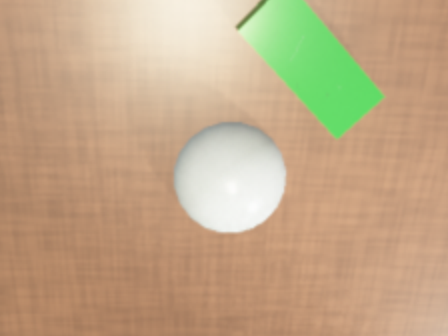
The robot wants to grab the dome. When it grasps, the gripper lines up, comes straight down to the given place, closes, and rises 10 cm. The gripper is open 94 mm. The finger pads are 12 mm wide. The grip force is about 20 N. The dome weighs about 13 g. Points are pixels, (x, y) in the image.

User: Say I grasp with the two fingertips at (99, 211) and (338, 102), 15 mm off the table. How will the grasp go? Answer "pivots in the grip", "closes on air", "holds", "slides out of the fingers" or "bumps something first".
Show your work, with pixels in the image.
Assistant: Way in: clear.
The fingers overlap it by 6 mm from their tips.
They meet a corner or a slope.
That's too steep for friction to hold.
Answer: slides out of the fingers
